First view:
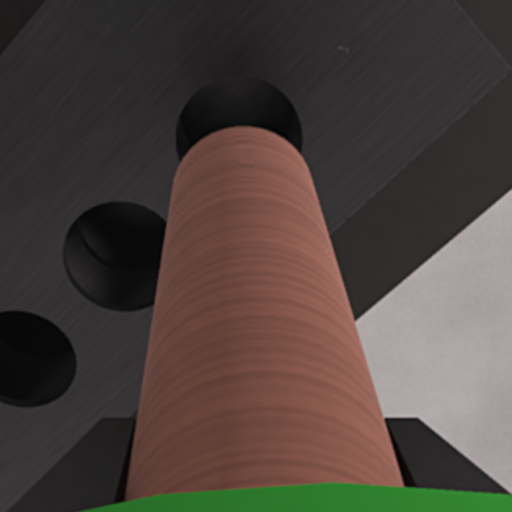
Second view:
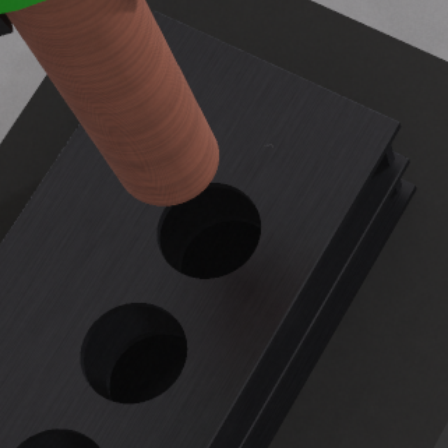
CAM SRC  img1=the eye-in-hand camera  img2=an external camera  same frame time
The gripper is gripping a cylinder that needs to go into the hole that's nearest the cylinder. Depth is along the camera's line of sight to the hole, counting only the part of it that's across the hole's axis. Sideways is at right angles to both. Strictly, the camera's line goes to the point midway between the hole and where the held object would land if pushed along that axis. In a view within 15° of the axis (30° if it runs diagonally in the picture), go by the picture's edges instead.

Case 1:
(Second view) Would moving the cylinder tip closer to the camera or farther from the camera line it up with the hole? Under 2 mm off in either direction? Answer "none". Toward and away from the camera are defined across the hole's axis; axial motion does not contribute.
none
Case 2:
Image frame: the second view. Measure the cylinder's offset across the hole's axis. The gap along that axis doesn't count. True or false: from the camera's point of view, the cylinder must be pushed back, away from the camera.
False
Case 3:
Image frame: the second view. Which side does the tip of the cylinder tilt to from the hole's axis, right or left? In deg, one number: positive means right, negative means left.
-0.1
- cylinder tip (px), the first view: [242, 197]
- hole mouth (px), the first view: [238, 141]
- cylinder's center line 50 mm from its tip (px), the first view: [251, 327]
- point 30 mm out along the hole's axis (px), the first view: [241, 184]
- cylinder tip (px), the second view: [167, 158]
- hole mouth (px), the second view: [209, 230]
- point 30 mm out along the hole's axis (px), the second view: [181, 183]
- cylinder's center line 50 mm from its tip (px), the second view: [107, 56]
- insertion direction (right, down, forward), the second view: [0.00, 0.30, 0.95]
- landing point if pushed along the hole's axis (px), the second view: [207, 225]
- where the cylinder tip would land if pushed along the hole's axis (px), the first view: [238, 135]
